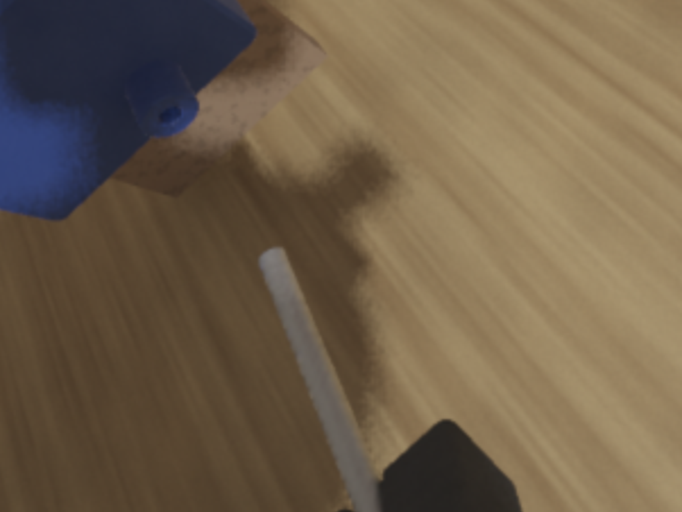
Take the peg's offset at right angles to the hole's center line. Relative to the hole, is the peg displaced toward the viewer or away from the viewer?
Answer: Toward the viewer
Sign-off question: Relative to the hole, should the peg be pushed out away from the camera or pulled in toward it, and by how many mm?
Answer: Out away from the camera, 5.3 mm
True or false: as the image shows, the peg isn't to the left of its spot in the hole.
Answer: True
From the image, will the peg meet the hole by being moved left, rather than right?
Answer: Yes
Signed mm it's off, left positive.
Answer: -4.0 mm
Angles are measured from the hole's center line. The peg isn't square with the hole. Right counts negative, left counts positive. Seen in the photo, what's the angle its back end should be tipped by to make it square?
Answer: -5°
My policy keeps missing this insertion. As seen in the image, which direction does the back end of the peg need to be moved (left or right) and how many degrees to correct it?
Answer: Right, 5 degrees
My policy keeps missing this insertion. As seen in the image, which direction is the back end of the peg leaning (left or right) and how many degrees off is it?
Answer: Left, 5 degrees
